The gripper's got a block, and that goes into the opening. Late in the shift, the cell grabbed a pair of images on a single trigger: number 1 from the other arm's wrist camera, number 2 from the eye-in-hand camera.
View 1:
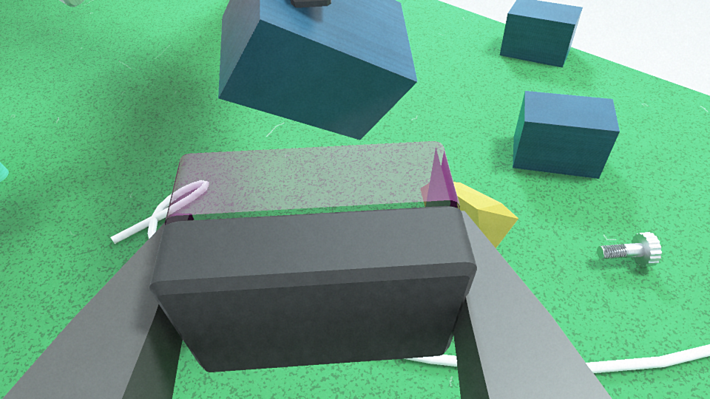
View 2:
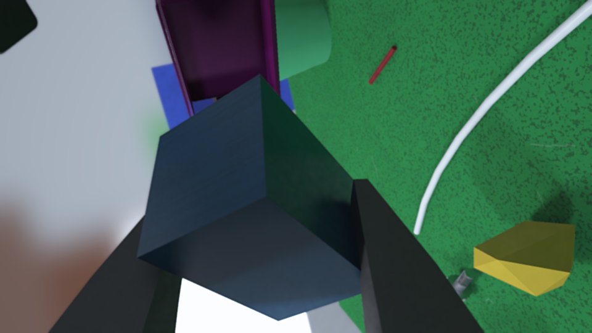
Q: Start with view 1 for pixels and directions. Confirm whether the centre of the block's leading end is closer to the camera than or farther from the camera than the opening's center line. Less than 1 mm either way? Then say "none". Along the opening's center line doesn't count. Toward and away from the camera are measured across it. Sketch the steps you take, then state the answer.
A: View 1: leading end at (318, 90), opening at (318, 204)
View 2: leading end at (267, 160), opening at (228, 66)
Let g be the gap along the axis, d the offset away from view 1's camera, and s the offset to the right in view 1
s ≈ 1.1 mm
In view 1 it looks 39.0 mm out along the axis: 0.76 g - 0.65 d = 39.0
In view 2 it looks 2.3 mm across the axis (right is positive): 1.0 d - 0.07 s = 2.3
Solving: g = 53.3 mm, d = 2.4 mm
Final answer: farther
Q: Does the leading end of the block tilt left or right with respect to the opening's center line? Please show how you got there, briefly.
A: Leading end at (318, 90)
30 mm back along its center line: (313, 28)
If it were straight, that would be at (317, 42)
The difference has a component of 3.0 px left
At about 2.66 px/mm, that's 3.0 / 2.66 = 1.1 mm
Its rear end leans asin(1.1 / 30) = 2° that way, so its leading end points right
Final answer: right
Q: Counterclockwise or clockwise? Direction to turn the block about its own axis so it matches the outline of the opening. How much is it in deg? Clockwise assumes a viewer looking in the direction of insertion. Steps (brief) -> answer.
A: Across its leading end, its midline runs from (237, 62) to (386, 113)
Matched to the opening, that would run from (233, 95) to (401, 84)
So it's rolled about 31° counterclockwise
Final answer: 31° clockwise
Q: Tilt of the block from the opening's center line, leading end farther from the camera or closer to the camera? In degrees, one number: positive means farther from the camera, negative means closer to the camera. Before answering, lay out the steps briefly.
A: Leading end at (318, 90)
30 mm back along its center line: (313, 28)
If it were straight, that would be at (317, 42)
The difference has a component of 14.8 px closer to the camera
At about 2.44 px/mm, that's 14.8 / 2.44 = 6.1 mm
Its rear end leans asin(6.1 / 30) = 12° that way, so its leading end points farther from the camera
Final answer: 12
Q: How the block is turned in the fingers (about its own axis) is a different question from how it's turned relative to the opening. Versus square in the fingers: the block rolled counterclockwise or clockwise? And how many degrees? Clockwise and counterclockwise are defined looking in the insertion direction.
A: 31° counterclockwise
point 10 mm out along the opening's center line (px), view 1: (317, 177)
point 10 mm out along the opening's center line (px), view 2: (233, 80)
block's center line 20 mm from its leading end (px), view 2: (269, 210)
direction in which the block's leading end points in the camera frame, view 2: [-0.09, -0.76, 0.65]
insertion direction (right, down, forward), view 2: [-0.29, -0.74, 0.60]
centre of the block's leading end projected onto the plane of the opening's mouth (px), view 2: (234, 67)
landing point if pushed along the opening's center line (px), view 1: (322, 209)
